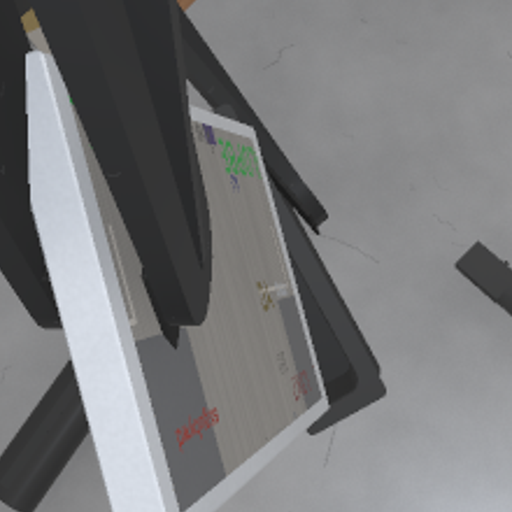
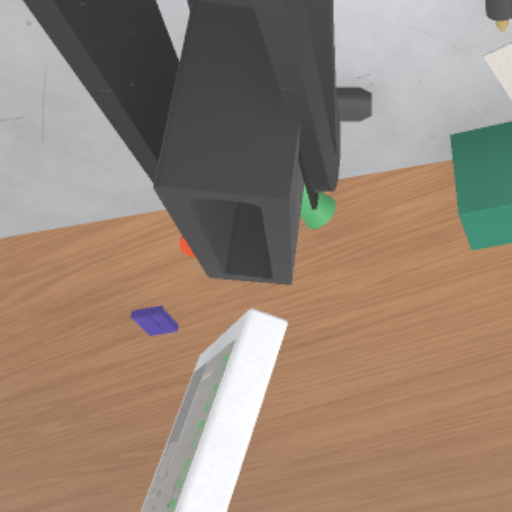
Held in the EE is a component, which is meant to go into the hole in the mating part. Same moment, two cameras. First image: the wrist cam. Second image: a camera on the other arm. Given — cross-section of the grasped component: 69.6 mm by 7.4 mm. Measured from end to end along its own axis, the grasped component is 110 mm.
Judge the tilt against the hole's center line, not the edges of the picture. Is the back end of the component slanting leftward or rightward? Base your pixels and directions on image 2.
It slants leftward.

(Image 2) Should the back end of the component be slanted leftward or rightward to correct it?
It should be slanted rightward.

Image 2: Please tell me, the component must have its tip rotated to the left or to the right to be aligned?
To the left.

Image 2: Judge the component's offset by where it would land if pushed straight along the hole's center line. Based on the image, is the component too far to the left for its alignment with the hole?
No

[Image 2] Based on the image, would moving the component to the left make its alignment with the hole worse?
No

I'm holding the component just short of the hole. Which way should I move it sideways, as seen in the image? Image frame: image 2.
Left.

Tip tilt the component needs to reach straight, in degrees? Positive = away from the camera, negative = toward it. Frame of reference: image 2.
-5°

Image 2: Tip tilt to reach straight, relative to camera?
5° toward the camera.
